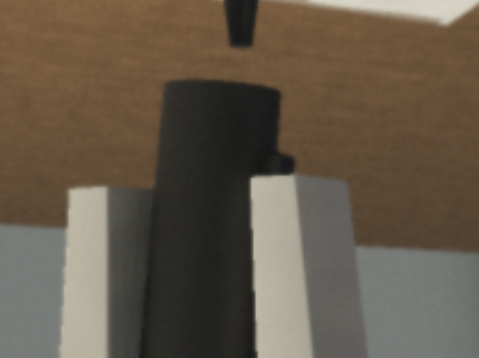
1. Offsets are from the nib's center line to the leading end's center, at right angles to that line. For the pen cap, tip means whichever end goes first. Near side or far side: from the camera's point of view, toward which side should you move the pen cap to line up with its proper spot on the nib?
Far side
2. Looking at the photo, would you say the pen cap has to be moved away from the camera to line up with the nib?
Yes
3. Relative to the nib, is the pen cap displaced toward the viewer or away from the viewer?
Toward the viewer
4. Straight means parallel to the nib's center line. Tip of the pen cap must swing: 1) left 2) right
1
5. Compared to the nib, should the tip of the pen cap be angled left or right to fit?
Left.
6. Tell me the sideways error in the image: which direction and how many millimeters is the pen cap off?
Left, 3 mm
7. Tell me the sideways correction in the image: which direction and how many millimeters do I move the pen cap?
Right, 3 mm
